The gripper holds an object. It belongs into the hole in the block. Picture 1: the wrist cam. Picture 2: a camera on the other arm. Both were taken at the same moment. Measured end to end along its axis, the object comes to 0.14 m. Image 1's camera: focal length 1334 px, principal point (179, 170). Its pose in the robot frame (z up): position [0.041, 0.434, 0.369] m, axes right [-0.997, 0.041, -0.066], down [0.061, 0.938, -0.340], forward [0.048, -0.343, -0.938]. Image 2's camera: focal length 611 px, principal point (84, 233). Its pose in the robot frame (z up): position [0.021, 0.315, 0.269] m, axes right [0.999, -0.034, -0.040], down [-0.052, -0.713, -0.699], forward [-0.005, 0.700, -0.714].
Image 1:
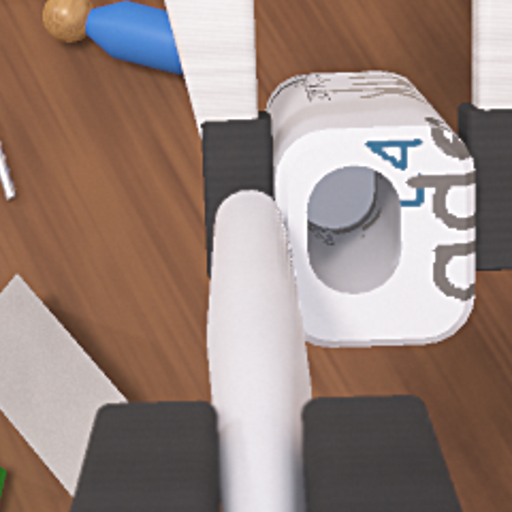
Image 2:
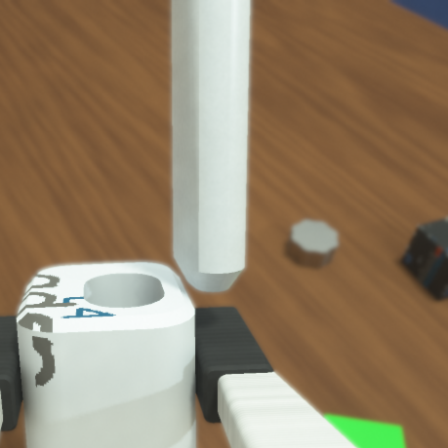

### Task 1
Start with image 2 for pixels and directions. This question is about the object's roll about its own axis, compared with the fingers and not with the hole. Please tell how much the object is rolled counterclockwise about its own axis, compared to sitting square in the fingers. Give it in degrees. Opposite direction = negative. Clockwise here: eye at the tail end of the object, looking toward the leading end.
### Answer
12
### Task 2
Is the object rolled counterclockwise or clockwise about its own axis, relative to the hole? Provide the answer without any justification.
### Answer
counterclockwise
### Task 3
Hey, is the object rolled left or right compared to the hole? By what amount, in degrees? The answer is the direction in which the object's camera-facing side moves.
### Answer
right, 12°
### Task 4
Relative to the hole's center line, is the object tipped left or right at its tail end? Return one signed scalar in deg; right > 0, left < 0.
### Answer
1
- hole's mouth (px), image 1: (354, 230)
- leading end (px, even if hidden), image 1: (254, 235)
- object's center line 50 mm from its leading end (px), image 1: (259, 361)
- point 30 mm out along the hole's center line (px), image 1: (378, 299)
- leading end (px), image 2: (207, 283)
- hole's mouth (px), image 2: (123, 288)
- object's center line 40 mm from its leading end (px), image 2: (209, 29)
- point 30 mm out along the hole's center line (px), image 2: (115, 104)
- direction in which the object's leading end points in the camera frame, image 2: [0.04, 0.97, 0.23]
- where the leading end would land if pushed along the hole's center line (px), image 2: (207, 285)
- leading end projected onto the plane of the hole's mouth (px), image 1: (254, 234)
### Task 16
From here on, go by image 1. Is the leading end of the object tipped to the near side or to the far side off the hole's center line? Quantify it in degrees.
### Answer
far side, 1°
